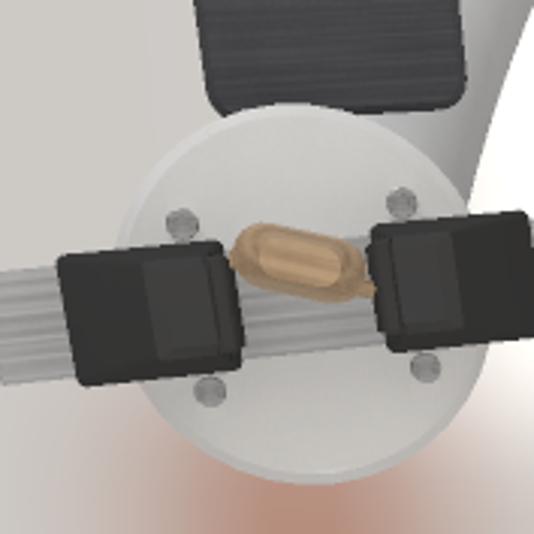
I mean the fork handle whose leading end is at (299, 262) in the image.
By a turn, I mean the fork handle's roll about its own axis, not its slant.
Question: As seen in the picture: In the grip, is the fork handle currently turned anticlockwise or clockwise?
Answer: clockwise

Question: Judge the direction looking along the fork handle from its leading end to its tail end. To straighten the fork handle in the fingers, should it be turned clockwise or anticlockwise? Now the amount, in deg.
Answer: 18 degrees anticlockwise
